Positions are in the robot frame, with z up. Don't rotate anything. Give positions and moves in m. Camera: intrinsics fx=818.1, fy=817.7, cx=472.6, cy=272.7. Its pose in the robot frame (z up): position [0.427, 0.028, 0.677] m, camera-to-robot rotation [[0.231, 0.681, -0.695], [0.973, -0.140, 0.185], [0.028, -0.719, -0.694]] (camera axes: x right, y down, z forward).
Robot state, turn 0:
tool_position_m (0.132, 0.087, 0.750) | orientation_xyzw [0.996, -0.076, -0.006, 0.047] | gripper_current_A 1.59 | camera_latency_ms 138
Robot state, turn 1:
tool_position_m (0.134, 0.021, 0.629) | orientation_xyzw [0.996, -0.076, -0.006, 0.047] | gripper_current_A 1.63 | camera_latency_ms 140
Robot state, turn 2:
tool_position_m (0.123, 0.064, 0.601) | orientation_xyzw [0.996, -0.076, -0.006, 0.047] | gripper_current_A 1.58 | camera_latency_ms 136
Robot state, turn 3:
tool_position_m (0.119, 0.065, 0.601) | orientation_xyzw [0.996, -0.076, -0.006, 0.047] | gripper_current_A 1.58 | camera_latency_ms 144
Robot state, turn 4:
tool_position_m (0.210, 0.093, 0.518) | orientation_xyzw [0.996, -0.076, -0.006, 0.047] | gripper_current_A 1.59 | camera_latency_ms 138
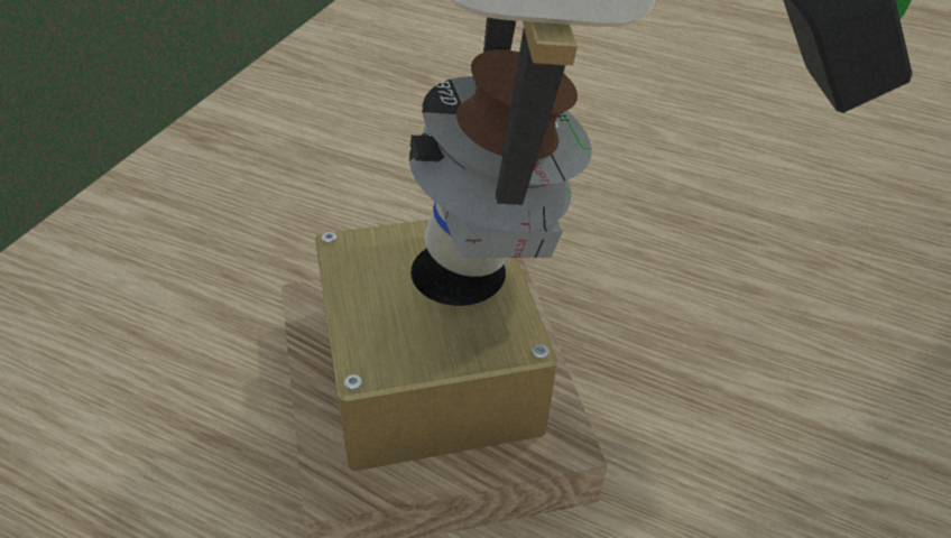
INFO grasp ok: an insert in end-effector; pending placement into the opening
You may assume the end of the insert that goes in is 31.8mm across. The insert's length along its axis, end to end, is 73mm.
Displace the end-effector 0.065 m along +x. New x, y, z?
(0.275, 0.093, 0.518)
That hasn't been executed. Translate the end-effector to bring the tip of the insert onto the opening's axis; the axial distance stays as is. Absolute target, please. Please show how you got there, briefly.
Now at (0.210, 0.093, 0.518)
Move by (0.002, -0.003, 0.000)
x: 0.210 + 0.002 = 0.212
y: 0.093 - 0.003 = 0.090
z: 0.518 + 0.000 = 0.518
Answer: (0.212, 0.090, 0.518)
